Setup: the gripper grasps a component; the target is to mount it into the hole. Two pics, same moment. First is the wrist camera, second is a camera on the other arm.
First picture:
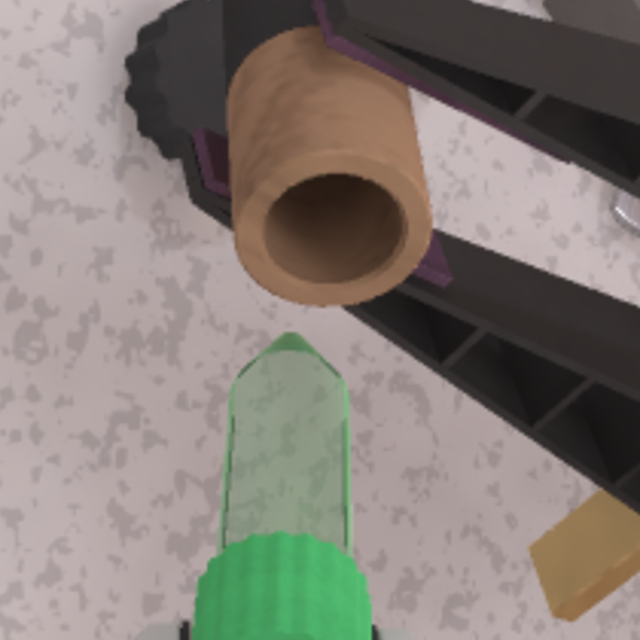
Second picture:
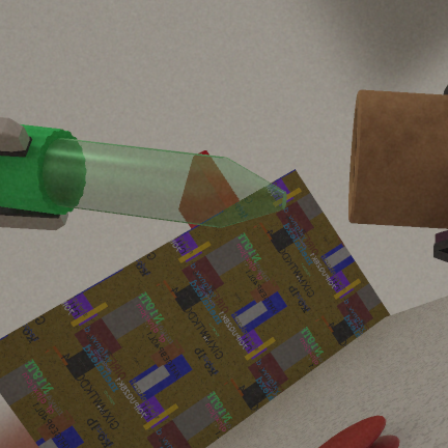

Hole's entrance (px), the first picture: [332, 233]
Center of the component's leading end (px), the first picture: [290, 343]
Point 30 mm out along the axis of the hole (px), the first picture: [355, 427]
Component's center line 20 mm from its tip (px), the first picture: [287, 454]
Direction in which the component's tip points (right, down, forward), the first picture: [0.07, -0.57, 0.82]
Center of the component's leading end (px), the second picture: [284, 200]
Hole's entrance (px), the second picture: [353, 158]
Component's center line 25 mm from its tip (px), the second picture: [147, 183]
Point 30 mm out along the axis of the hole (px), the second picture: [175, 147]
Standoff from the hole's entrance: 11.3 mm
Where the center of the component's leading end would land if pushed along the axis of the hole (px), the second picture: [350, 204]
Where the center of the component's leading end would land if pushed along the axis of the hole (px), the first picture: [285, 275]
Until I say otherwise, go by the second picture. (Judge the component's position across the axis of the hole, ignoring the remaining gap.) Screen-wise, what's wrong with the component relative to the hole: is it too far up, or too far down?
It's too far down on the screen.
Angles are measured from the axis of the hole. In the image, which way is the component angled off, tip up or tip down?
Tip down
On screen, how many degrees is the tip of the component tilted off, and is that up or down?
3°, down
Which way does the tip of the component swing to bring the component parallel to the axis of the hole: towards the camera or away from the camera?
Away
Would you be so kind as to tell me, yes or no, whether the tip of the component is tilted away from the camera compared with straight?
No
